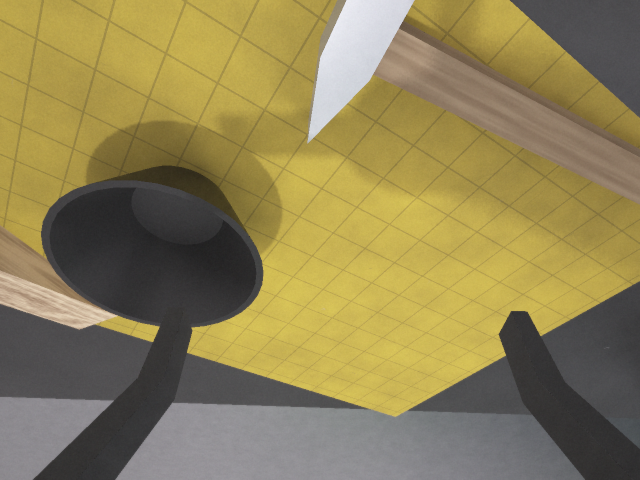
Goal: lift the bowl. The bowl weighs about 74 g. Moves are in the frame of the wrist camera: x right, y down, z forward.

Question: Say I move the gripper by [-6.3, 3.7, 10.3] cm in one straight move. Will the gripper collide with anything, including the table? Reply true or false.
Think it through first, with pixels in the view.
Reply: Path of the gripper's tip: [347, 321] to [223, 352]
Height above the table: 10.2 cm to 5.4 cm
Nothing is in the way.
Answer: false

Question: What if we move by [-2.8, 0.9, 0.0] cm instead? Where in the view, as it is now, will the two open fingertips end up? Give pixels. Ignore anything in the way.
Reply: [100, 346] and [416, 350]

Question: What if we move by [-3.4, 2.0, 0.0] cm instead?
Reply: [80, 383] and [397, 386]

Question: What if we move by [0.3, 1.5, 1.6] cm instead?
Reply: [211, 353] and [493, 356]

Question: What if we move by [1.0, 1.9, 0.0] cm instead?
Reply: [219, 380] and [535, 383]

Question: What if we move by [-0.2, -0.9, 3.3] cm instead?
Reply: [208, 280] and [461, 283]

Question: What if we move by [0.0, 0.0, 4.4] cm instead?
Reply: [221, 300] and [459, 302]
